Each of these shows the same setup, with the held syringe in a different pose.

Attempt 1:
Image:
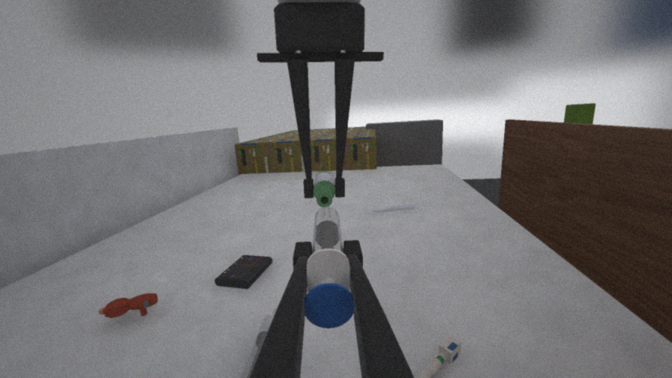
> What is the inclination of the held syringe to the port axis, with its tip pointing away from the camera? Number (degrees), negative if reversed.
0

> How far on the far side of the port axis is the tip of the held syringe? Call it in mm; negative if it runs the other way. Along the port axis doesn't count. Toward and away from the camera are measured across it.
0

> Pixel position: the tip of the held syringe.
(326, 208)

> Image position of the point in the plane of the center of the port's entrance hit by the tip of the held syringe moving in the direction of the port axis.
(326, 200)

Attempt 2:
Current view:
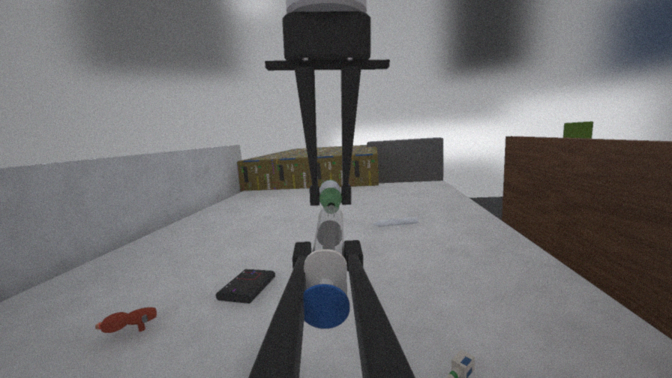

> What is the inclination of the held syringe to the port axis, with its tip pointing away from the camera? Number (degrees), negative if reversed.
-4

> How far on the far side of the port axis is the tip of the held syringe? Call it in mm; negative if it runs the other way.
-3

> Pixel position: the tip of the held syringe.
(331, 207)

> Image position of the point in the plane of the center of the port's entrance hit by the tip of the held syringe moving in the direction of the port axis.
(331, 202)
